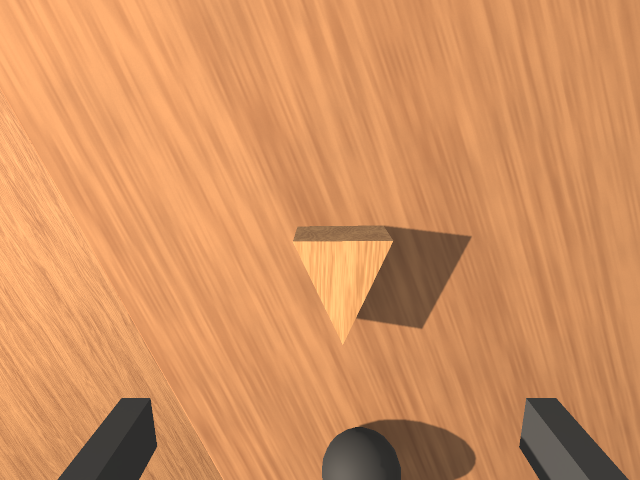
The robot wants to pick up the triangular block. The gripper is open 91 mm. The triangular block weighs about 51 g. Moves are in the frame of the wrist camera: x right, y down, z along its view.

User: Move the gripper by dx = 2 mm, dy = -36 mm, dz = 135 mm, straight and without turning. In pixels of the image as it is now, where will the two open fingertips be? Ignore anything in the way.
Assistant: [254, 256] and [406, 255]

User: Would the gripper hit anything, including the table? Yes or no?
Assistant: No
